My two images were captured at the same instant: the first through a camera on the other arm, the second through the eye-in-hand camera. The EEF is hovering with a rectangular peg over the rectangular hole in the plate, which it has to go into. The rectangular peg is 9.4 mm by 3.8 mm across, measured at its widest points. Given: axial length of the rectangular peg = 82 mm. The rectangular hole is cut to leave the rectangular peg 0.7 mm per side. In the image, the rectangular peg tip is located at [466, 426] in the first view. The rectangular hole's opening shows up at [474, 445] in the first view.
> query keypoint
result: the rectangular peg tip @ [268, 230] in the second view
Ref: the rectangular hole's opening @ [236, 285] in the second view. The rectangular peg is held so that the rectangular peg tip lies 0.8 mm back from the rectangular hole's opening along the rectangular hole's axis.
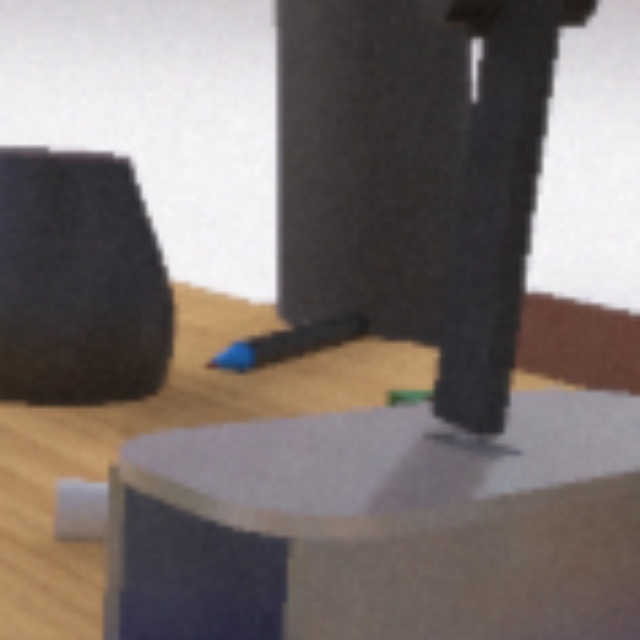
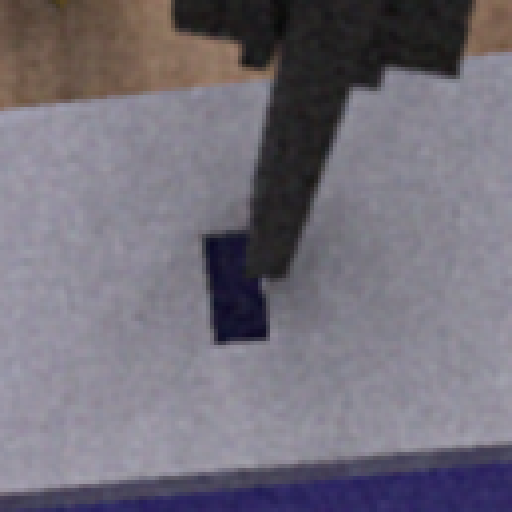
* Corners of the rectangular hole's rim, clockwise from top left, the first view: [423, 437], [456, 432], [525, 452], [493, 457]
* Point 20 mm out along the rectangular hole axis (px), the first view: [489, 264]
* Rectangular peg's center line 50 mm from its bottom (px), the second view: [320, 35]
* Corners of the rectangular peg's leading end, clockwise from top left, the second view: [257, 185], [286, 188], [279, 275], [250, 273]
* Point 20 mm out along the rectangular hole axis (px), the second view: [235, 226]
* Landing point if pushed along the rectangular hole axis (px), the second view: [268, 232]
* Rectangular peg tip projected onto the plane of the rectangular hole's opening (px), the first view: [465, 433]
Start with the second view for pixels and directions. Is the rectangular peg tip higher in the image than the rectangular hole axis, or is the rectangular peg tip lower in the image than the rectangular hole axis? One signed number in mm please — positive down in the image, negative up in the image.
-5
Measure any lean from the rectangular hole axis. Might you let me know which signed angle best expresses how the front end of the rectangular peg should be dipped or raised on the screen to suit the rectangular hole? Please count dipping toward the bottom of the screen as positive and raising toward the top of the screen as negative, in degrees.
+2°
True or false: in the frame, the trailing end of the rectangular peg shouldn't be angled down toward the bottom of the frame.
True
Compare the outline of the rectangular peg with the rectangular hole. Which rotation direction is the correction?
Counterclockwise
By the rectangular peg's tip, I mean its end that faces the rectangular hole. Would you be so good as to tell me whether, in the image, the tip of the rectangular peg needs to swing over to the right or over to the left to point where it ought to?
It needs to swing 3° over to the right.
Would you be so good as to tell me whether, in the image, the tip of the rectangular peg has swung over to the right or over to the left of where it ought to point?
It has swung 3° over to the left.
